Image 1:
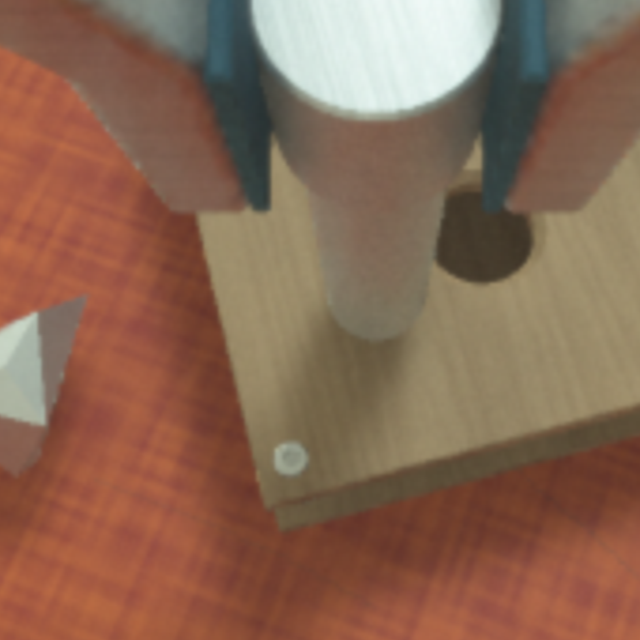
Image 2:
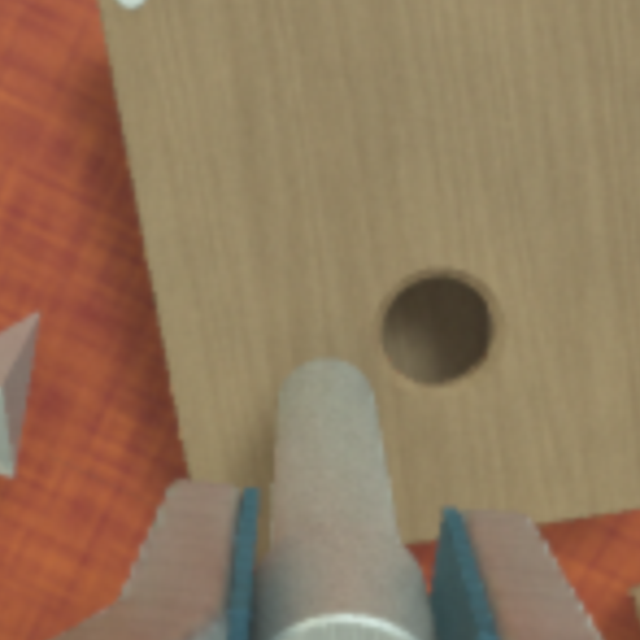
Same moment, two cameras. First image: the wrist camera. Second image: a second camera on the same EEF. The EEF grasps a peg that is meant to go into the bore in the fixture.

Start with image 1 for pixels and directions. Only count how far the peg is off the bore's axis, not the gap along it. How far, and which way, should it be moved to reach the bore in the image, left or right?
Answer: 15 mm right

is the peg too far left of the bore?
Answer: yes

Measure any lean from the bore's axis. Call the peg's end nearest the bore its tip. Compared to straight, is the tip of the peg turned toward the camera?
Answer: No

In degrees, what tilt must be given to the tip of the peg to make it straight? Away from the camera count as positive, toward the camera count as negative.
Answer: -6°

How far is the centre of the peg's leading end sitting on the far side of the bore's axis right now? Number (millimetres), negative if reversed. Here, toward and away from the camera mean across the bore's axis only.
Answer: -14

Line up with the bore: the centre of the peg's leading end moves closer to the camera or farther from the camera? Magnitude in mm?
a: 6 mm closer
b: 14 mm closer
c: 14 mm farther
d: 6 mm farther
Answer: c

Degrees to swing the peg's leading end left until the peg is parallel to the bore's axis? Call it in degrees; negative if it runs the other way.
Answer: -1

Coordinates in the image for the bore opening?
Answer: [480, 227]

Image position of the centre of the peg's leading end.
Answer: [376, 291]

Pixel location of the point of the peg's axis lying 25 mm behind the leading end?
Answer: [376, 243]

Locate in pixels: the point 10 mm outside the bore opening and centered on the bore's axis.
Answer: [487, 201]

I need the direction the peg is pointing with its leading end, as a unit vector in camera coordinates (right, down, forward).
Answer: [0.00, 0.24, 0.97]

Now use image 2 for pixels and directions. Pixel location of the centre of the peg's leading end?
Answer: [326, 404]

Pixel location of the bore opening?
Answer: [438, 334]

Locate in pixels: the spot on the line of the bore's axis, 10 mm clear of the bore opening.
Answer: [446, 345]

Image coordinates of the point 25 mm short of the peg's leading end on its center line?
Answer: [329, 462]

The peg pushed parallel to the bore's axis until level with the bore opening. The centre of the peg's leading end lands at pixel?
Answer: [325, 399]

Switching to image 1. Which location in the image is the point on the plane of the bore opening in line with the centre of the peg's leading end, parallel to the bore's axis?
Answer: [376, 300]

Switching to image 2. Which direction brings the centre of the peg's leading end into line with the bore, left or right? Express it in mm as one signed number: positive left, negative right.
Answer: -18

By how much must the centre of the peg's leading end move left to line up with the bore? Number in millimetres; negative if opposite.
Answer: -18
